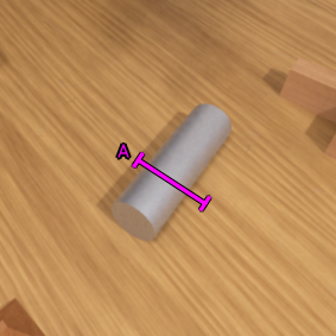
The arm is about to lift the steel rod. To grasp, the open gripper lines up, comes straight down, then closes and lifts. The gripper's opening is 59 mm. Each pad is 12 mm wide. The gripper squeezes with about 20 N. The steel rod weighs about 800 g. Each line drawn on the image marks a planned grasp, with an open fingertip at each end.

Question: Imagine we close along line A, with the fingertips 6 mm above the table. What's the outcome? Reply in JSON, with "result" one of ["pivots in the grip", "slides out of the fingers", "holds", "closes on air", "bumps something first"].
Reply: {"result": "holds"}
